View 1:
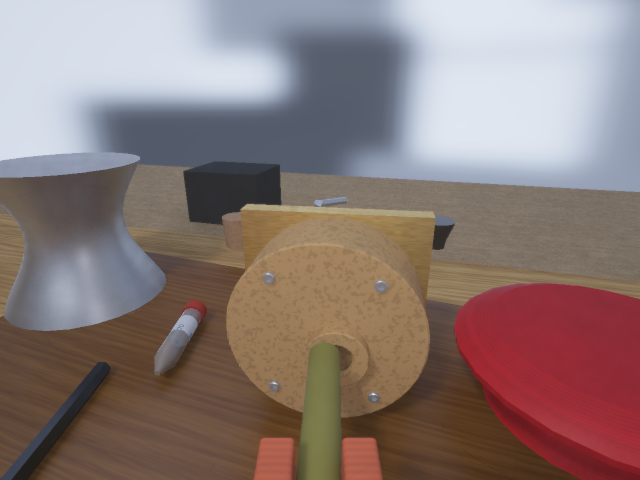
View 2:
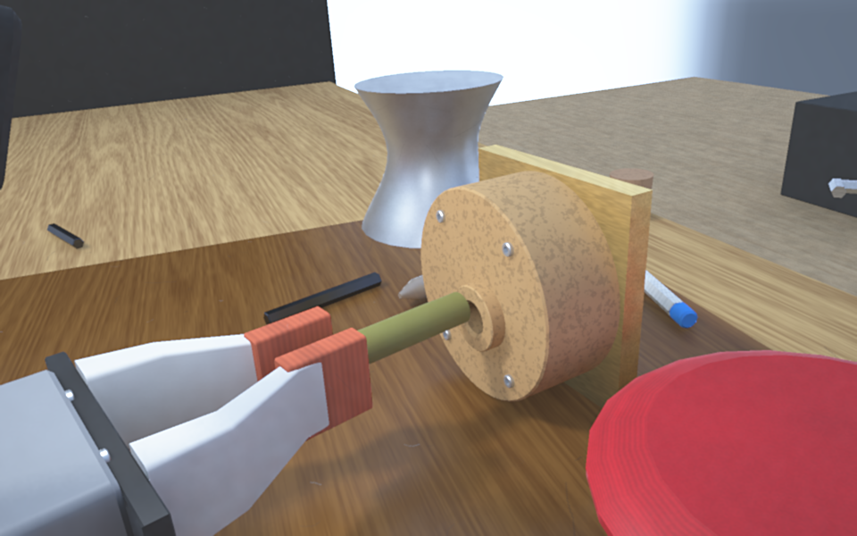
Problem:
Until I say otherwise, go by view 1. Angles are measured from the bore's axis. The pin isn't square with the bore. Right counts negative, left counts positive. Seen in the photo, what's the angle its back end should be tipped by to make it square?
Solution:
6°
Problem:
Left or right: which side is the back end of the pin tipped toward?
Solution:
Right
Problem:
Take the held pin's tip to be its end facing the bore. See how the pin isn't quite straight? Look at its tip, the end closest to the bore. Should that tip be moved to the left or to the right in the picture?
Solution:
Right
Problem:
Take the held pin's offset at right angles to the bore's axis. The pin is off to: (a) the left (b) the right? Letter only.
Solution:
a
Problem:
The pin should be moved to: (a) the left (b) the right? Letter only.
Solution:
b
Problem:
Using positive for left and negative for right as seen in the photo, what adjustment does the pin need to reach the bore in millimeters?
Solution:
-4.8 mm
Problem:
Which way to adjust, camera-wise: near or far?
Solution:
Far.
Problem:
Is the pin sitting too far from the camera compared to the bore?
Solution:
No
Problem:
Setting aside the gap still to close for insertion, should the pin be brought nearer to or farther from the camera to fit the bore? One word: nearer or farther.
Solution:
farther
